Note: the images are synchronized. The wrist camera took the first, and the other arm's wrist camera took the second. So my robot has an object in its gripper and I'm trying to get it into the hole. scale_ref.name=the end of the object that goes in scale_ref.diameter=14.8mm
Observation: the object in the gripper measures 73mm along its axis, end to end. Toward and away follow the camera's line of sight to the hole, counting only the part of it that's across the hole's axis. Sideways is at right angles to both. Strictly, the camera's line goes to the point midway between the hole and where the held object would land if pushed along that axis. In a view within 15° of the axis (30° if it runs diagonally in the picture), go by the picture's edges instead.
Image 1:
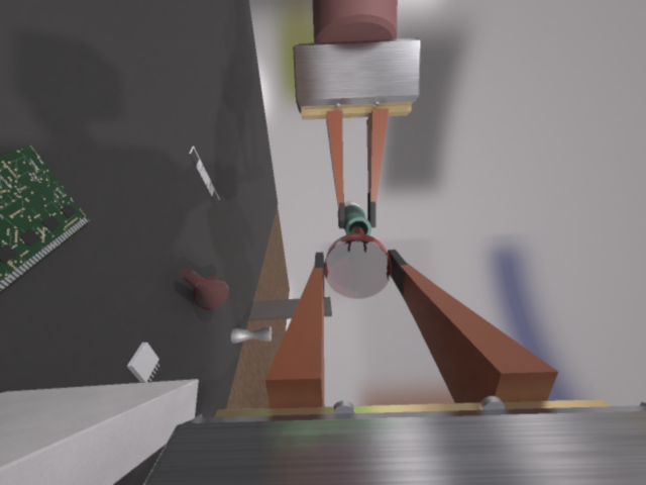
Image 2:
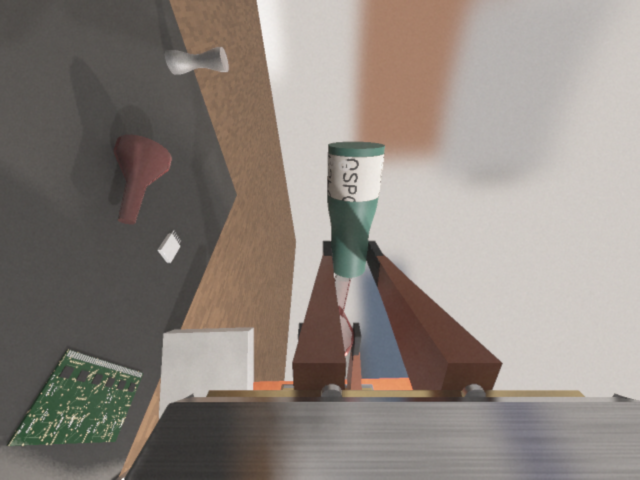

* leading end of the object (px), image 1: (357, 233)
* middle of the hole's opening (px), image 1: (358, 230)
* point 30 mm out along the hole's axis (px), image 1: (363, 239)
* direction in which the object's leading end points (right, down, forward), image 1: [0.13, -0.36, 0.92]
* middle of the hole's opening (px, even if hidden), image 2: (347, 267)
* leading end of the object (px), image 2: (343, 276)
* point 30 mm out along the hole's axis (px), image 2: (345, 298)
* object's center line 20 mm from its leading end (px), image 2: (338, 295)
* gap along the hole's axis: 8.3 mm
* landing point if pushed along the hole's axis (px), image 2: (344, 267)
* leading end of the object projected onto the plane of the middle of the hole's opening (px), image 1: (355, 230)
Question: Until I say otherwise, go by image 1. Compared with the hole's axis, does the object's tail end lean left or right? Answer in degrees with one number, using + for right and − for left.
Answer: -8
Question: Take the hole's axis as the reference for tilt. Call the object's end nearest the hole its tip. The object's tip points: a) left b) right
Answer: b
